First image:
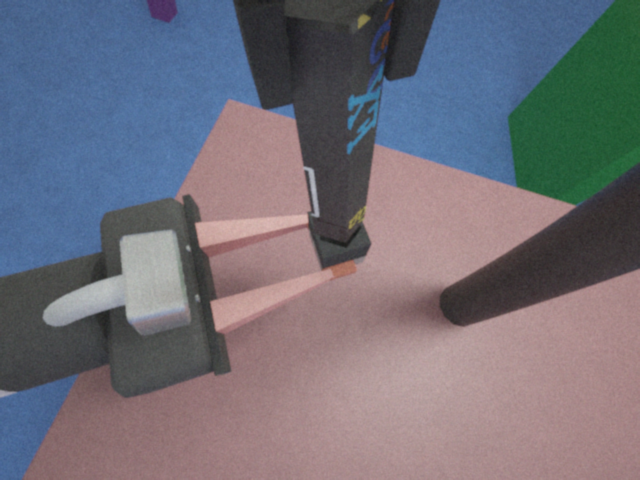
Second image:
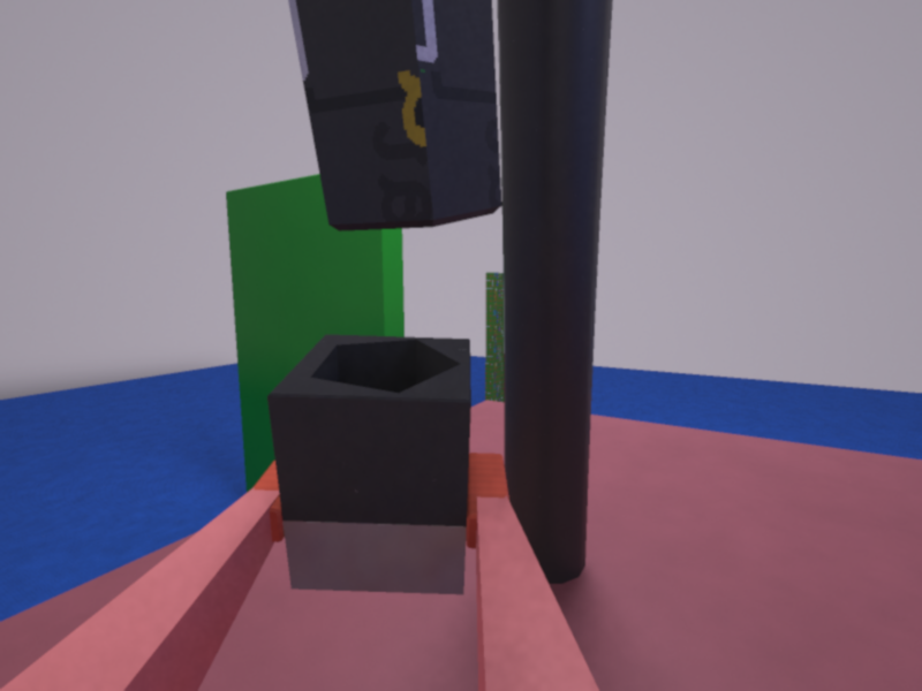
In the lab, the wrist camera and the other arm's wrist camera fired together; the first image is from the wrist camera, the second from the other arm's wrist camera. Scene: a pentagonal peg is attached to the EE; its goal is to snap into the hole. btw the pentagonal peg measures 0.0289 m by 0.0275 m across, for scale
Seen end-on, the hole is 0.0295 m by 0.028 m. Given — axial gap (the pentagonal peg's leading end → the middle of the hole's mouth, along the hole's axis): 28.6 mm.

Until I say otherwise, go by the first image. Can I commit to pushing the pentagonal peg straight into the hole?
No. Tilt the pentagonal peg's tail end 4.4° right and 4.8° closer to the camera, pivoting on its tip. Shift the pentagonal peg 1.6 mm right and 8.3 mm farther from the camera. Then slide it straight in.
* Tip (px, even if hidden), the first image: [337, 220]
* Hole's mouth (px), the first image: [338, 227]
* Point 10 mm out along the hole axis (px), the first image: [339, 221]
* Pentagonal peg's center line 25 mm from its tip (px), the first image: [336, 195]
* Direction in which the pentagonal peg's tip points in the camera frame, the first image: [0.06, 0.44, 0.90]
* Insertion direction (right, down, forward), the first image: [0.00, 0.35, 0.94]
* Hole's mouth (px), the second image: [385, 361]
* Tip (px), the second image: [414, 220]
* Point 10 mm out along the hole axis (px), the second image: [384, 314]
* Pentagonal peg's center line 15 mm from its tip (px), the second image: [403, 124]
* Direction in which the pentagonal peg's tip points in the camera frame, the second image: [0.08, 0.93, 0.36]
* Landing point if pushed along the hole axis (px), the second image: [415, 372]
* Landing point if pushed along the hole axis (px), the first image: [334, 238]
